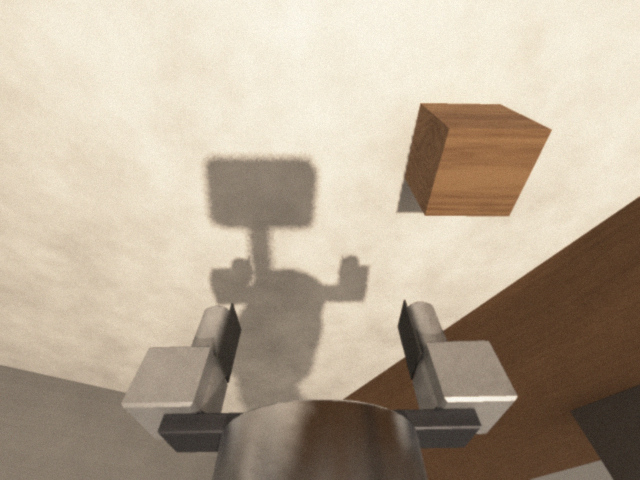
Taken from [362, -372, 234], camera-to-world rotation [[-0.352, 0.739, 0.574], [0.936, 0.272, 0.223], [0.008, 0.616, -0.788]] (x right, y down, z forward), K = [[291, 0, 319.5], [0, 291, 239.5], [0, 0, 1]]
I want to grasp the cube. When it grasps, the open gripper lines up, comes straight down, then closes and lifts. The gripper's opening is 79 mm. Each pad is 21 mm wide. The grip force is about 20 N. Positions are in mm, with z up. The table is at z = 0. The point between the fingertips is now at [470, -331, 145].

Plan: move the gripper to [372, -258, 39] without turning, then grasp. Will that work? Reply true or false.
true

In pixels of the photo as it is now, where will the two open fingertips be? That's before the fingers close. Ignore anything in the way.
[417, 113] and [541, 110]

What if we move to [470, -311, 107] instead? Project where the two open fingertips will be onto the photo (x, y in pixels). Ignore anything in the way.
[283, 271] and [414, 268]

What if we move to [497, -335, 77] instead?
[245, 259] and [355, 257]

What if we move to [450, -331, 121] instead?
[255, 255] and [409, 251]

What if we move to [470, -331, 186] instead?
[214, 407] and [425, 403]

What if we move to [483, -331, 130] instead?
[239, 307] and [382, 304]

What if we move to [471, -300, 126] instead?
[299, 300] and [439, 297]

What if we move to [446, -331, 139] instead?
[250, 274] and [424, 270]
